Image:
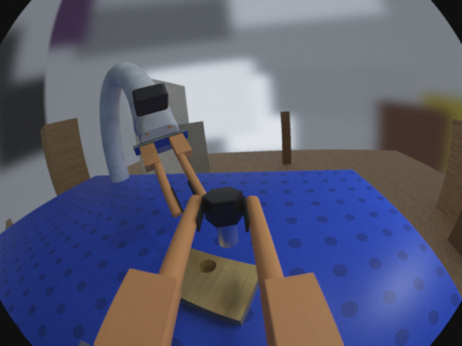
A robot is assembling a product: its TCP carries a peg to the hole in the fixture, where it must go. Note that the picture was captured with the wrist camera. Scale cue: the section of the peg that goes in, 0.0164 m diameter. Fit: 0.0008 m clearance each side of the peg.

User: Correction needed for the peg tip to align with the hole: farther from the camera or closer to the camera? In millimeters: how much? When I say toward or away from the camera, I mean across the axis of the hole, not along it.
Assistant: 8.5 mm farther
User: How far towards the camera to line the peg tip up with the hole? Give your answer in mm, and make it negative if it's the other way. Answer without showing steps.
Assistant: -8.5
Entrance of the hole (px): [207, 266]
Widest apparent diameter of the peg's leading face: 19 px
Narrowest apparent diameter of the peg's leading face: 12 px
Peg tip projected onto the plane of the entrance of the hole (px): [232, 267]
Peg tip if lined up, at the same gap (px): [199, 240]
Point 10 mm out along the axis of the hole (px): [205, 259]
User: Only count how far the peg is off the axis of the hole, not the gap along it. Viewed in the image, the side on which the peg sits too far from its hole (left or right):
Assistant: Right
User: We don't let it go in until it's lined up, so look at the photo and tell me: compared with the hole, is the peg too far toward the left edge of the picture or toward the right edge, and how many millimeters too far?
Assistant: Toward the right edge, 24.2 mm
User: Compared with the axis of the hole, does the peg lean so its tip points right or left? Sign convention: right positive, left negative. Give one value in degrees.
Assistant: -1
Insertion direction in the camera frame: [0.10, 0.94, 0.33]
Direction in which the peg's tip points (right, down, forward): [0.10, 0.95, 0.28]
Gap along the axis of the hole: 36.4 mm
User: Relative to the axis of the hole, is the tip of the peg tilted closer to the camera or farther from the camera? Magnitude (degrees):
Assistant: 3° closer
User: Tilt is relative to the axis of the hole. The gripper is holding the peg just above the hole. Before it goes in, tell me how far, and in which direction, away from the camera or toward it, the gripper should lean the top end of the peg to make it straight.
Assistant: 3 degrees, toward the camera
